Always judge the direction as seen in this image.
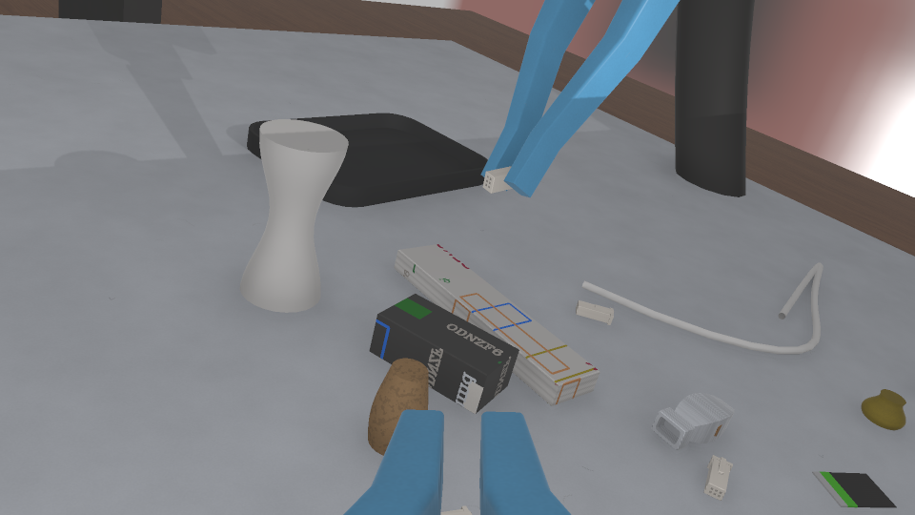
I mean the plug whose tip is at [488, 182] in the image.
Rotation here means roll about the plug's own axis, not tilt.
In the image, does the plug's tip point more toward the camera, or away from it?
Toward
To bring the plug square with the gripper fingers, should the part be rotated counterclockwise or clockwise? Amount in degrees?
17° counterclockwise
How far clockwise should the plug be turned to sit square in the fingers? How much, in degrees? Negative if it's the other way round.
-17
